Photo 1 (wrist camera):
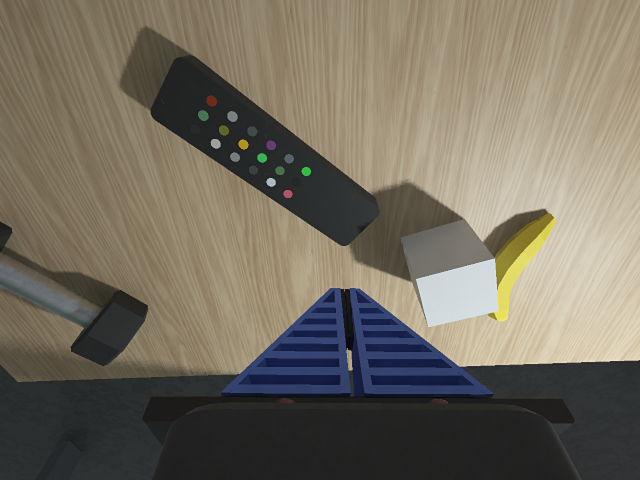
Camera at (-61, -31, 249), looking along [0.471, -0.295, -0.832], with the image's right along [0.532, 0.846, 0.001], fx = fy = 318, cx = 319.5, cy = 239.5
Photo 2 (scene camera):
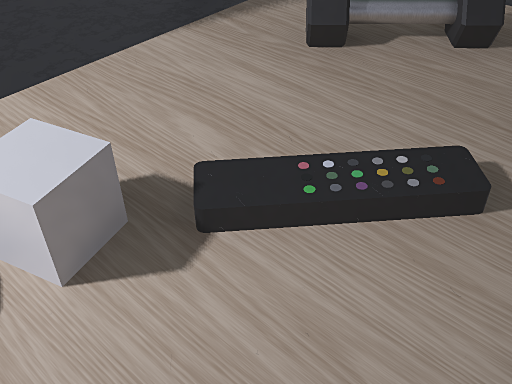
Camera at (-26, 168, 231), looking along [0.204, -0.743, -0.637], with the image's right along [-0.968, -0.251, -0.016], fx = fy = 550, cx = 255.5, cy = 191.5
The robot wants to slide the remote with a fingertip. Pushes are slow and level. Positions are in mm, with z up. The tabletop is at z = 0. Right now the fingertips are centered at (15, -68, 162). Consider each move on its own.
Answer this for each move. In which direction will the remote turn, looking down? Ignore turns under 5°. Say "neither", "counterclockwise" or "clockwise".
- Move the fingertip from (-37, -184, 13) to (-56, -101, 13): clockwise
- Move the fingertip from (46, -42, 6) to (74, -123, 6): clockwise
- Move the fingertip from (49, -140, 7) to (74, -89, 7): counterclockwise
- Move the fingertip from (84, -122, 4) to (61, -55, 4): counterclockwise
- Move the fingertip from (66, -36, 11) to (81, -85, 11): clockwise
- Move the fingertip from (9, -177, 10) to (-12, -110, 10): clockwise
